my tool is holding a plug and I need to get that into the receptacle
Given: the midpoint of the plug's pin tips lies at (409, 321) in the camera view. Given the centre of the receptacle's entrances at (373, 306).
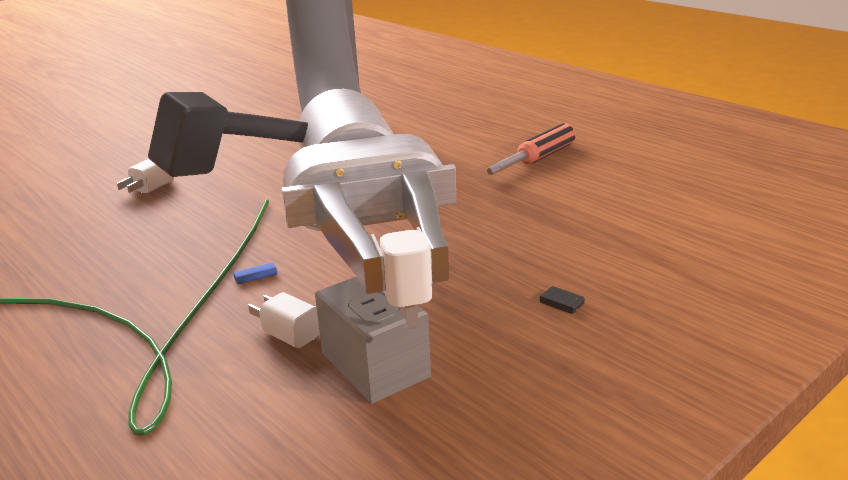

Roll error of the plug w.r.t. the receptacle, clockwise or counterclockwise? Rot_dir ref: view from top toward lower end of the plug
Clockwise
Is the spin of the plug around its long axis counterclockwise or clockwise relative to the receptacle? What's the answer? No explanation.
Clockwise
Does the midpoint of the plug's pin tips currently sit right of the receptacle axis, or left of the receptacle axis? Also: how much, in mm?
Right, 18.3 mm
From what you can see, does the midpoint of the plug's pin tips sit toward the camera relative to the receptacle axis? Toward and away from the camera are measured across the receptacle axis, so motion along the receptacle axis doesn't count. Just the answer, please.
Yes
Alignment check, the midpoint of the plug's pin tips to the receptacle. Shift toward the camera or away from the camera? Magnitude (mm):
Away, 31.3 mm
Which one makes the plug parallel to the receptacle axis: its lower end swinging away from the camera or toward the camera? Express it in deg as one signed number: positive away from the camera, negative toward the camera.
0
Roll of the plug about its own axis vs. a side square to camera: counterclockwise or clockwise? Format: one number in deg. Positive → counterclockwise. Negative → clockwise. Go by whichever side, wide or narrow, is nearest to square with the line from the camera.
11
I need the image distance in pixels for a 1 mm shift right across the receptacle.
1.8
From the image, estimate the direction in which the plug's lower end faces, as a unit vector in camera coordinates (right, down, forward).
[0.04, 0.88, 0.47]
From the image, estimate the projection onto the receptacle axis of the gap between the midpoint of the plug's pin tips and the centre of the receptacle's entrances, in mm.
9.6 mm
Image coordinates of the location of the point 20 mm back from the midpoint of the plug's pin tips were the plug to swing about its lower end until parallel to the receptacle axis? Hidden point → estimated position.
(407, 288)
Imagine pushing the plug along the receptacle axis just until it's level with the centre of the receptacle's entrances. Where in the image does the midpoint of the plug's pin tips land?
(410, 336)
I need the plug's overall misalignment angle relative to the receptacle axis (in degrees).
0 degrees
